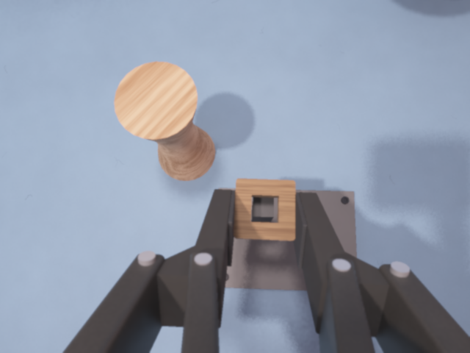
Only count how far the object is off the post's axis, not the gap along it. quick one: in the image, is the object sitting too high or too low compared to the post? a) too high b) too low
b
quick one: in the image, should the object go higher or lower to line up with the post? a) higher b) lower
a
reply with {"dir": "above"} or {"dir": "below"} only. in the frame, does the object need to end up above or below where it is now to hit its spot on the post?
{"dir": "above"}
